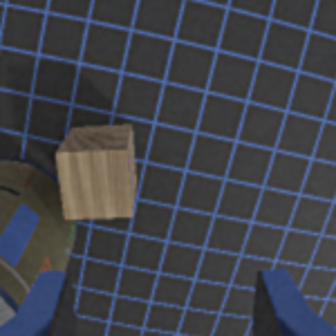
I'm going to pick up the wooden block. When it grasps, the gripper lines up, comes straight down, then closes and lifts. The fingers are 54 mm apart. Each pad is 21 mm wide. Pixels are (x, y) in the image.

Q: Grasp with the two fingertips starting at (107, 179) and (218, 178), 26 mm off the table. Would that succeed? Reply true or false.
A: false
